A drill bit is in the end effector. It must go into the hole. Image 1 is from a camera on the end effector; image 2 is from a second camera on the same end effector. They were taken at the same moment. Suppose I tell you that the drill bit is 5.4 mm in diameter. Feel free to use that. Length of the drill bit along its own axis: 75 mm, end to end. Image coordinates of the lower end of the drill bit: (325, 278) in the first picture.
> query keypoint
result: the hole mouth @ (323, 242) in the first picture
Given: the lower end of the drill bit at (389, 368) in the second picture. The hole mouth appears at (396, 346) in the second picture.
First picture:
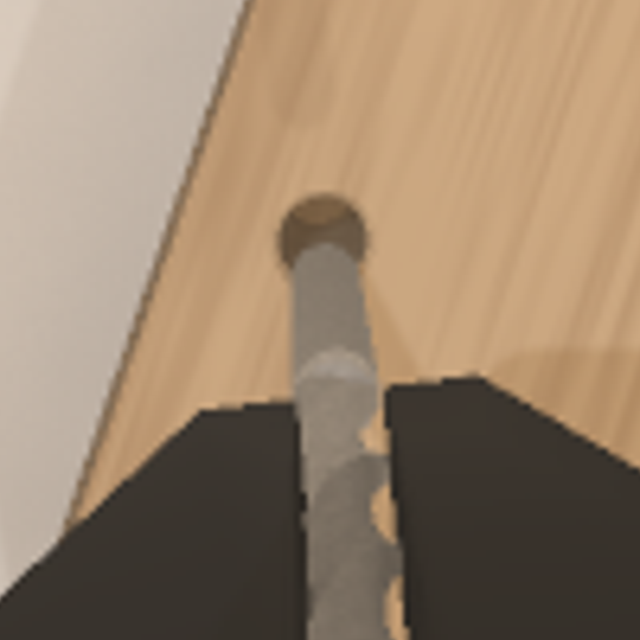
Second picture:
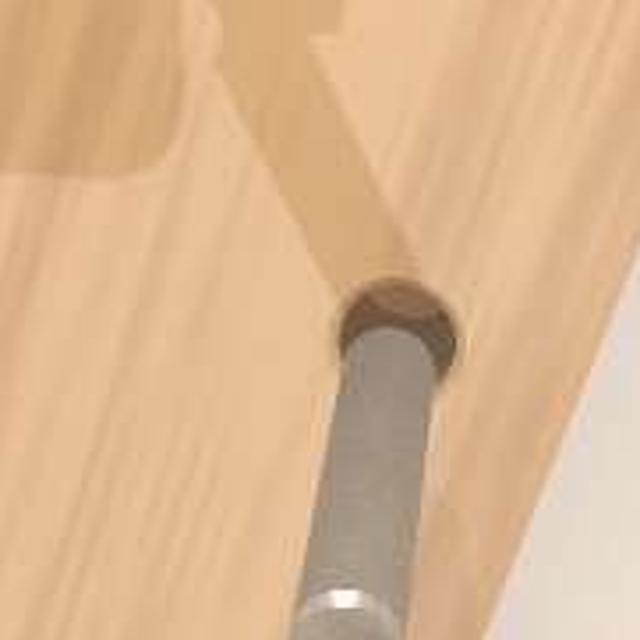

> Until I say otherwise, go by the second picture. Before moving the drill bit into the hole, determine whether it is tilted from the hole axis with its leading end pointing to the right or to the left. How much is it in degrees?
Left, 1°

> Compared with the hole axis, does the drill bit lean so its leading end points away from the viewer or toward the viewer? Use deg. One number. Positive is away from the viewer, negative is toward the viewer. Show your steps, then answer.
If it were straight, the drill bit would be seen about 17° from end-on
It's seen about 22° from end-on
Its tail end leans 22 - 17 = 5° away from the viewer, so its leading end points toward the viewer
Answer: -5
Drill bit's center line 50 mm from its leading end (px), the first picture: (345, 482)
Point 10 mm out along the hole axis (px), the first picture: (326, 280)
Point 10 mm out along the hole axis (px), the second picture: (386, 397)
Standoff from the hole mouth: 7.1 mm
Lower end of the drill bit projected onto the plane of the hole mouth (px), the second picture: (396, 333)
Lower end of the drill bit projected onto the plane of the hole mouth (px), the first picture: (322, 251)
